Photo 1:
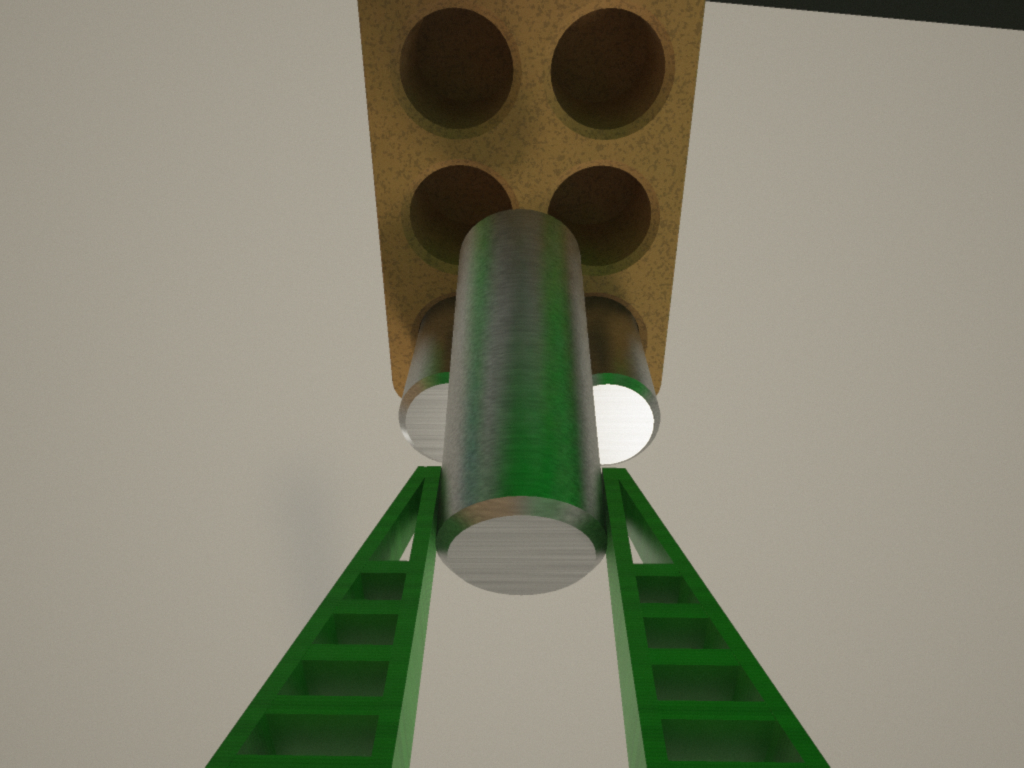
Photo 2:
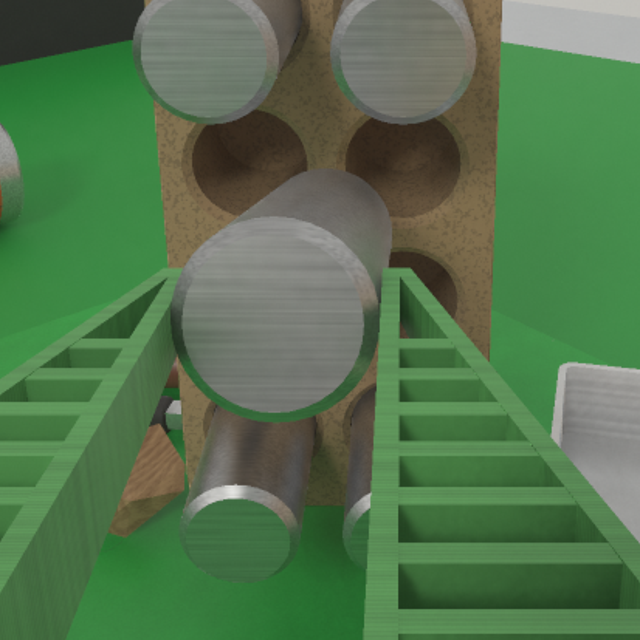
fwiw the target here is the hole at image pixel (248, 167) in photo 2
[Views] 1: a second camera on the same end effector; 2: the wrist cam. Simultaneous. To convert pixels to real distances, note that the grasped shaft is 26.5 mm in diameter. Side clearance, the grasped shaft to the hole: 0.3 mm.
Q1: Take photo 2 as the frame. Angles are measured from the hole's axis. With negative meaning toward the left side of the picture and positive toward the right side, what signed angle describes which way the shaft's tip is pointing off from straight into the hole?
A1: +5°
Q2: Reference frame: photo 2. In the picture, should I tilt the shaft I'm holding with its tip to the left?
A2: Yes
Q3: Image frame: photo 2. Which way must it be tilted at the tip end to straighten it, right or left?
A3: left
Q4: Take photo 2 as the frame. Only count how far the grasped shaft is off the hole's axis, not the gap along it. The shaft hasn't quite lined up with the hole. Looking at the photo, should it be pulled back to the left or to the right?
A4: It should be pulled back to the left.
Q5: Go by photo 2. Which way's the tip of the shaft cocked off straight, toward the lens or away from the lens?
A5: Away
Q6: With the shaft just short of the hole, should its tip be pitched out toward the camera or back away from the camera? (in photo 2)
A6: Out toward the camera
